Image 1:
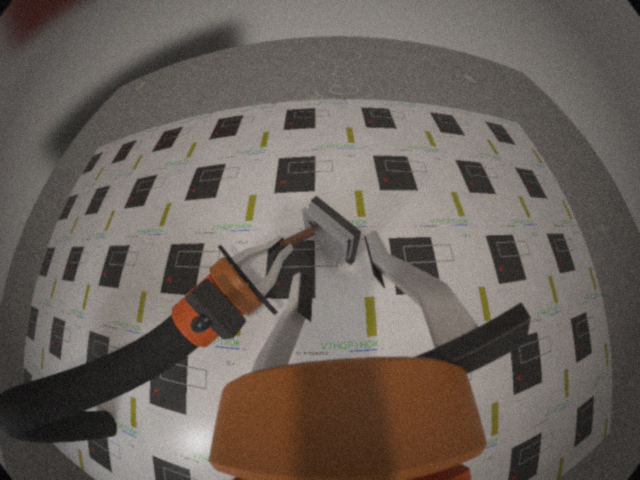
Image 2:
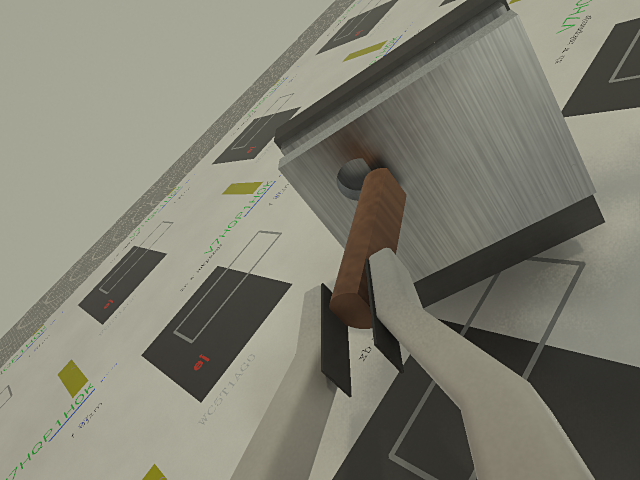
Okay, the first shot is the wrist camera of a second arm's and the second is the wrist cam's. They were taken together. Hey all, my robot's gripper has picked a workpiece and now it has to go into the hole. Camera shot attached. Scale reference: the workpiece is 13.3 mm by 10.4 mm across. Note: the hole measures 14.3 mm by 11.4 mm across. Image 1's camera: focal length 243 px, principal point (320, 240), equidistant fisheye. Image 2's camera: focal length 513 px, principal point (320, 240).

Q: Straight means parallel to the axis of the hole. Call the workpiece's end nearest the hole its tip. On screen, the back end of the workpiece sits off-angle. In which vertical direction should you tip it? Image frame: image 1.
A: Down
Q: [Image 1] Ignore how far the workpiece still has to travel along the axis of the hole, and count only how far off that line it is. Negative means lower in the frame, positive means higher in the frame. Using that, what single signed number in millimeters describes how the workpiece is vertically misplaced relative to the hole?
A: -7.1 mm
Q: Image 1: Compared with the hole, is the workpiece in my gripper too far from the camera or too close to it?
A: It's too far from the camera.
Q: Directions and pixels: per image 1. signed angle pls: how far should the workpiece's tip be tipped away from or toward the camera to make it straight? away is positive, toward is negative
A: +8°
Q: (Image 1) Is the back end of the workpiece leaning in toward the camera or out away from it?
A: away
